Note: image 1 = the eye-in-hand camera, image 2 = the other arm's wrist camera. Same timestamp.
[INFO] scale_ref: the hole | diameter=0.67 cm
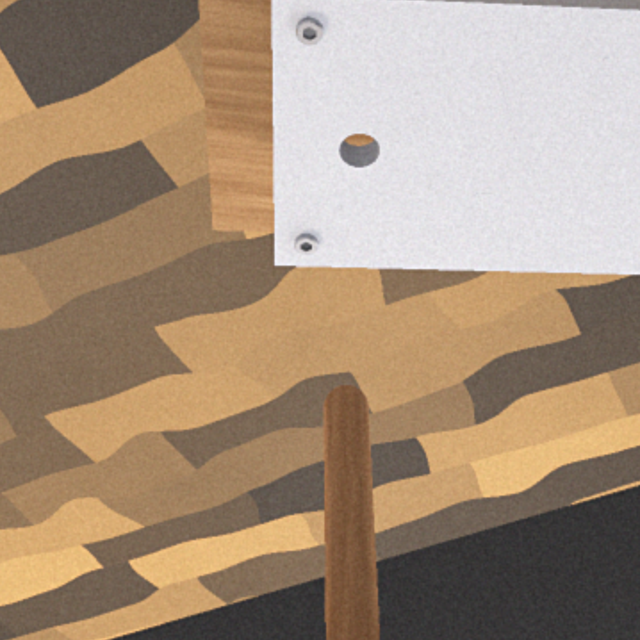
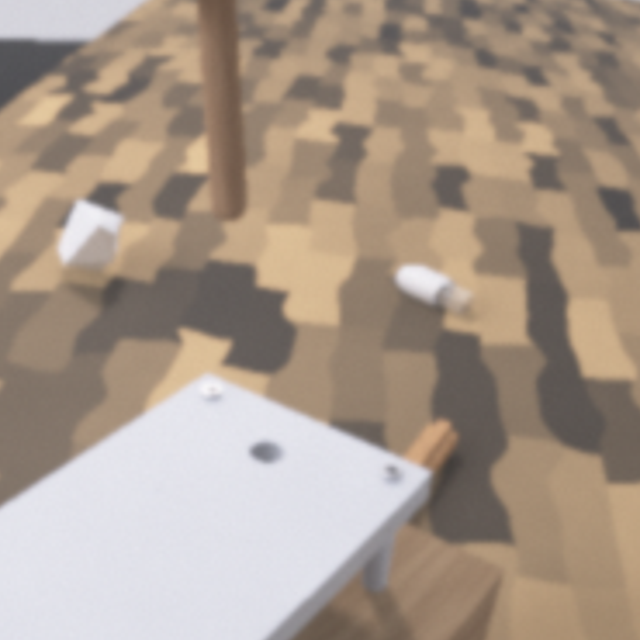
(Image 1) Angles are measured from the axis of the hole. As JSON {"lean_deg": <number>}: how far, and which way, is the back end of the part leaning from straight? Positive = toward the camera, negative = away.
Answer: {"lean_deg": -5}
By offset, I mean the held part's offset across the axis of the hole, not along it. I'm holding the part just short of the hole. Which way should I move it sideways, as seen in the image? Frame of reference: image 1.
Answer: Right.
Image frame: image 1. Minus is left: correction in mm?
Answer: 3 mm
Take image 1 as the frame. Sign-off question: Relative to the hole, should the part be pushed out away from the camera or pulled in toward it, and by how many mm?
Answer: In toward the camera, 11 mm
